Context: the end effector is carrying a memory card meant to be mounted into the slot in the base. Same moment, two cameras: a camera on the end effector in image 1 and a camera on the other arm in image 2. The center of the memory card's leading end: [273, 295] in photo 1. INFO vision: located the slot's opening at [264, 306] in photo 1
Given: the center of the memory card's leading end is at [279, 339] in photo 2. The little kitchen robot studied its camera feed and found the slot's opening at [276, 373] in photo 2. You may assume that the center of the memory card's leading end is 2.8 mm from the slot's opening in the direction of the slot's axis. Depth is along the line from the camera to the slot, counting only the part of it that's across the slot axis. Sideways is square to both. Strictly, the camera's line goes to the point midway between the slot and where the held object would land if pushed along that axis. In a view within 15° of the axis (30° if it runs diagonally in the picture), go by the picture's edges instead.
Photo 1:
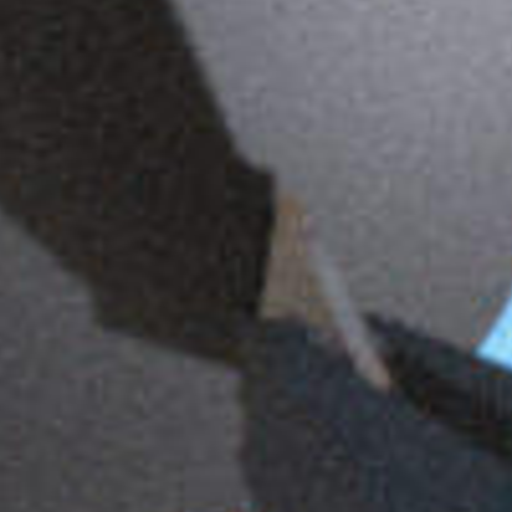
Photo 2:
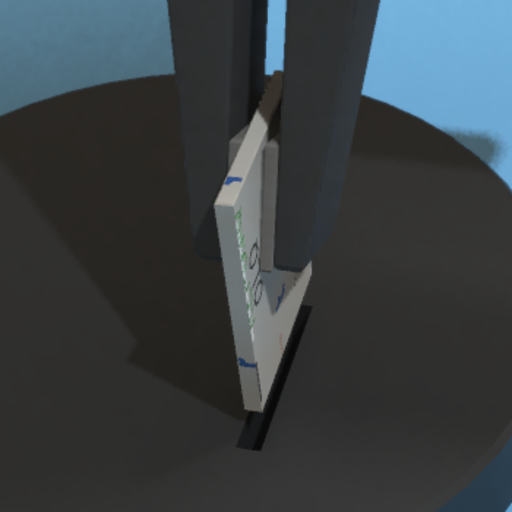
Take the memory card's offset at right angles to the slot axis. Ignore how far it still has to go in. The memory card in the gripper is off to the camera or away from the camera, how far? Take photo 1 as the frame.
To the camera, 3 mm.
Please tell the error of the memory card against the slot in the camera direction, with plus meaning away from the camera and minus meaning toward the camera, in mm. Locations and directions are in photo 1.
-3 mm
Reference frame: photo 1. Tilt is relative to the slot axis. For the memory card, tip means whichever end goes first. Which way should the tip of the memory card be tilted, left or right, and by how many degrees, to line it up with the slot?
Left, 2 degrees
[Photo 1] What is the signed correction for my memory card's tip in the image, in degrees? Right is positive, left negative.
-2°
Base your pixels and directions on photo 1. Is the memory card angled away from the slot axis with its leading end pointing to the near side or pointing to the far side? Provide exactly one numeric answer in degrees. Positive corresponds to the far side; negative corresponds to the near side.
0
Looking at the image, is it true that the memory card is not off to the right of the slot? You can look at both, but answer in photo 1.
No
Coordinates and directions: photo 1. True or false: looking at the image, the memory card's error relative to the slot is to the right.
True
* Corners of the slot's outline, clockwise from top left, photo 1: [265, 202], [294, 202], [262, 399], [236, 401]
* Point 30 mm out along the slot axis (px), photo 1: [343, 487]
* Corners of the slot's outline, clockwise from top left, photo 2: [289, 302], [312, 306], [260, 451], [235, 447]
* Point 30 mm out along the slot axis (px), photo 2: [260, 182]
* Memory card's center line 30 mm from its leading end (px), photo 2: [256, 147]
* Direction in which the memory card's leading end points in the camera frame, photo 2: [0.06, 0.76, 0.65]
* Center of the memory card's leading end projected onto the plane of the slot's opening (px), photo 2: [281, 355]
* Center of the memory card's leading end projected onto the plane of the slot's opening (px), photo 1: [267, 281]
